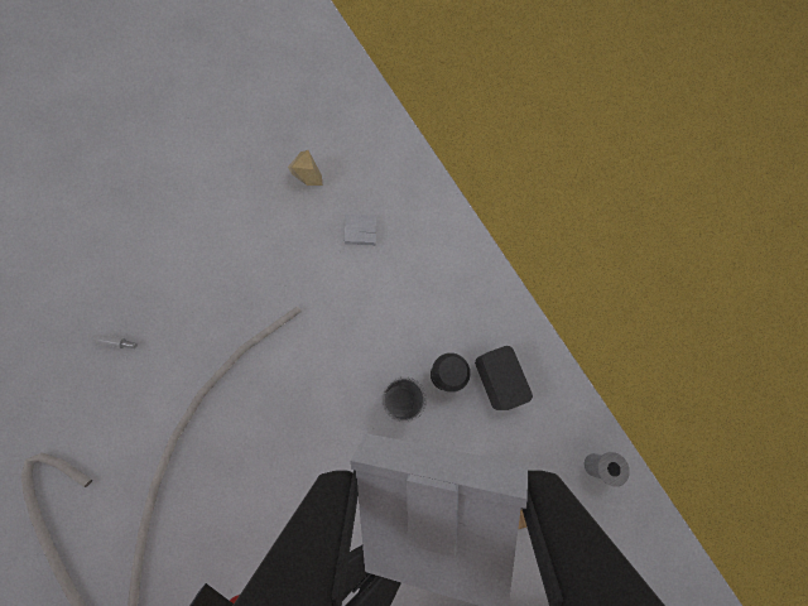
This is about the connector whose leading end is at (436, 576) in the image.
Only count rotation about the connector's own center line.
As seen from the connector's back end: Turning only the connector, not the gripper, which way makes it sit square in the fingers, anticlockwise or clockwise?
Anticlockwise
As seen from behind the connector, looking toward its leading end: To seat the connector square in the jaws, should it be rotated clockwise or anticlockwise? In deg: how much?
Anticlockwise, 15.7 degrees
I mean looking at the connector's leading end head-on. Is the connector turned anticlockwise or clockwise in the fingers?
Anticlockwise
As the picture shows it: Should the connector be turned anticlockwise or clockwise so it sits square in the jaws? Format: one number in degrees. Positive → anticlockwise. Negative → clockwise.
15.7
